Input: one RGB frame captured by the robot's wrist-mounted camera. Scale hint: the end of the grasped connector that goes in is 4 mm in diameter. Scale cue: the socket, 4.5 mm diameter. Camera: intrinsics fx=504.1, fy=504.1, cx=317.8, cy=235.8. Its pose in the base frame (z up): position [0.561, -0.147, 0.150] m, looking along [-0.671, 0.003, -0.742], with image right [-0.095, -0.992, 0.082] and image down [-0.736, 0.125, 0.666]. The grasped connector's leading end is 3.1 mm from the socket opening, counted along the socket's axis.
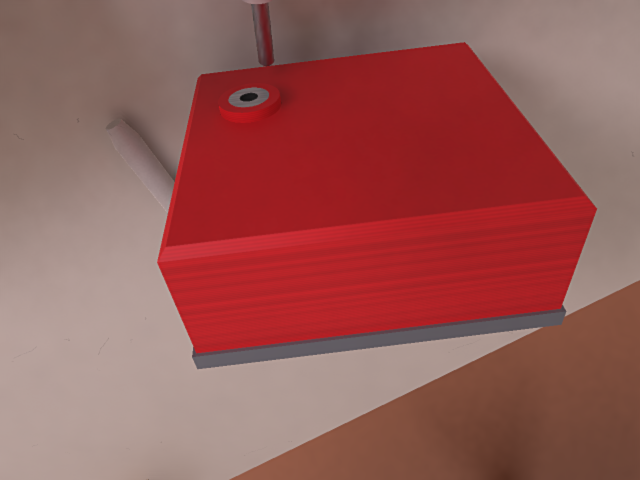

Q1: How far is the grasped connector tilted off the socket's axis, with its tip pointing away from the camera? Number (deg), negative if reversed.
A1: 12

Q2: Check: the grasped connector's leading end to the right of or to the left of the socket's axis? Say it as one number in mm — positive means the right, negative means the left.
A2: 5.9

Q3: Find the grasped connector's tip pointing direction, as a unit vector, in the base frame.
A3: [-0.98, 0.06, -0.20]

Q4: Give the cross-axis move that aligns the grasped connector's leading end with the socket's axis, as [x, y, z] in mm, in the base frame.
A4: [0.0, 4.9, 11.4]

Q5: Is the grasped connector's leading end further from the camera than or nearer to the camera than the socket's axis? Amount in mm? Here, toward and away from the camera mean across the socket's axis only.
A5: Further, 11.0 mm

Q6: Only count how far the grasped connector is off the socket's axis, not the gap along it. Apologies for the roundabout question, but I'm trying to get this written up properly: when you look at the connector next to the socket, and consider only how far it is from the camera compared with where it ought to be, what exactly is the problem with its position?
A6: It's too far from the camera

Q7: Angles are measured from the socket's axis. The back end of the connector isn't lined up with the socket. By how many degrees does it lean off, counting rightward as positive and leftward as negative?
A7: +2°

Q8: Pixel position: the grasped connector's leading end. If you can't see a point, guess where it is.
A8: (266, 62)

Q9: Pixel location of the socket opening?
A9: (248, 97)

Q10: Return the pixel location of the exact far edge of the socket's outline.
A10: (248, 93)

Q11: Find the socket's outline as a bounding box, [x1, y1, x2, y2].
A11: [239, 92, 258, 101]

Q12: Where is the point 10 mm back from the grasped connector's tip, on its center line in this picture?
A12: (262, 26)

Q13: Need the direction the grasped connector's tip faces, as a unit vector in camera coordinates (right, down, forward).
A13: [0.02, 0.59, 0.80]

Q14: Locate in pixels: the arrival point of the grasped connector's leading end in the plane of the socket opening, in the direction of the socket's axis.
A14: (268, 74)

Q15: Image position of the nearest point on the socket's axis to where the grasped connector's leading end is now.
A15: (246, 85)

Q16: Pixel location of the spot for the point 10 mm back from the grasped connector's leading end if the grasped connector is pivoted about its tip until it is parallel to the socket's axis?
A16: (260, 22)
